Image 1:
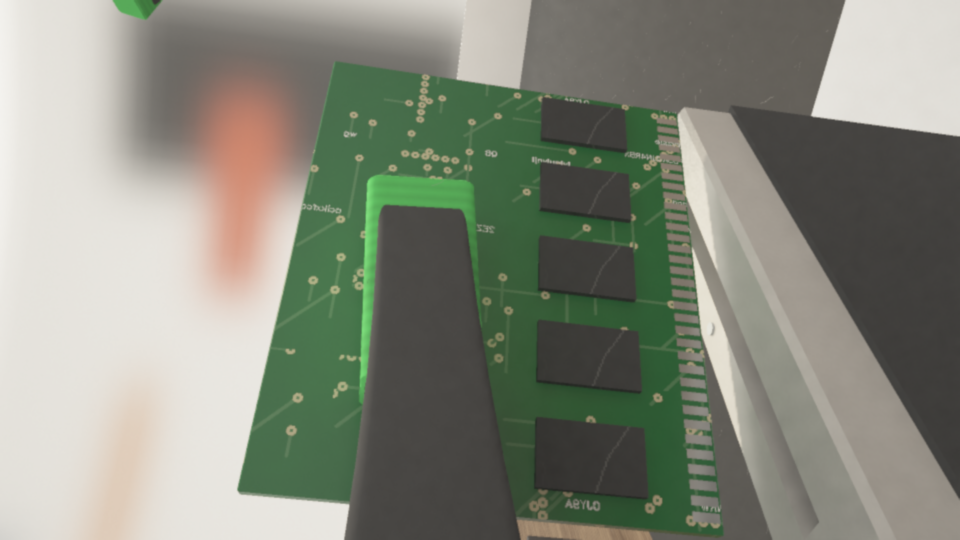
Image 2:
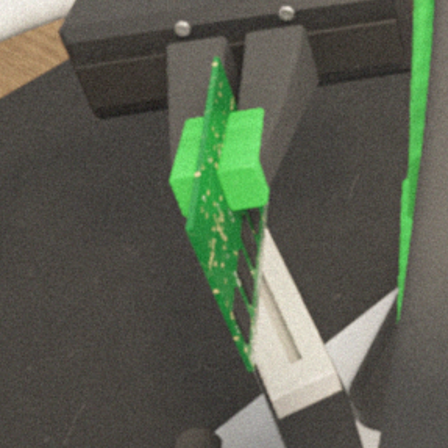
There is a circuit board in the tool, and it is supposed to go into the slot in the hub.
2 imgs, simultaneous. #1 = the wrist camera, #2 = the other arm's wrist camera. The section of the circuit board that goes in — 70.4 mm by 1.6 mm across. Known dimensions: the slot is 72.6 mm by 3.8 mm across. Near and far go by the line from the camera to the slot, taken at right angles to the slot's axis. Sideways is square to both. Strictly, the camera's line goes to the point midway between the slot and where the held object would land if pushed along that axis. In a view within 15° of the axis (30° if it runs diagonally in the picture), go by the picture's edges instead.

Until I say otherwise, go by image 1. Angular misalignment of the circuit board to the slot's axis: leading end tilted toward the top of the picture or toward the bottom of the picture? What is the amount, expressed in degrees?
1 deg down

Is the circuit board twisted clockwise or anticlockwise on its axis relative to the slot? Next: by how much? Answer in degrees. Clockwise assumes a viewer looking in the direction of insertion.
21 deg clockwise

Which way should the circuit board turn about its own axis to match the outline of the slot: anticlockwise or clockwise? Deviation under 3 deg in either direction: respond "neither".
anticlockwise

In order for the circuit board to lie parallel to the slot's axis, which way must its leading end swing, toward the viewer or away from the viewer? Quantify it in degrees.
1 deg toward

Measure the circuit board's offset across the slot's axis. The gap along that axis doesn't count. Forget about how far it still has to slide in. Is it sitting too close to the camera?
No

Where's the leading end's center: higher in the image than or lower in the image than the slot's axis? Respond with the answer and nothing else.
higher

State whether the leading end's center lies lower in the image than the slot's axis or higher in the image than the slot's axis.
higher
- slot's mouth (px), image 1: (722, 306)
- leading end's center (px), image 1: (695, 291)
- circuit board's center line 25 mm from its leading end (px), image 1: (532, 270)
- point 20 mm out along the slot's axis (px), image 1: (591, 291)
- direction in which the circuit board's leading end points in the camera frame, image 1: [0.99, 0.12, 0.10]
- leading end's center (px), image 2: (259, 277)
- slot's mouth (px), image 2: (259, 279)
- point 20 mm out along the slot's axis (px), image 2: (244, 235)
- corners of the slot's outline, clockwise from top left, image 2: (222, 211), (233, 206), (303, 358), (290, 364)
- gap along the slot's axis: 3.6 mm
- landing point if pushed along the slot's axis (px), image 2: (262, 285)
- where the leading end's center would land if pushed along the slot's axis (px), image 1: (718, 293)

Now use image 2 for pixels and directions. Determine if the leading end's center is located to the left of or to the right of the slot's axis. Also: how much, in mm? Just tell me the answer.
0.1 mm right
